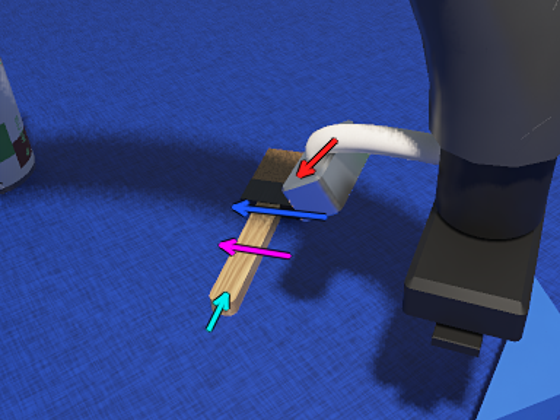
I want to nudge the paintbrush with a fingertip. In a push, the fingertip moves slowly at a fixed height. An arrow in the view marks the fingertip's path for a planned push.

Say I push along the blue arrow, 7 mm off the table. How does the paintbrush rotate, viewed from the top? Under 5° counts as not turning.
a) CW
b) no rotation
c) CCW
a
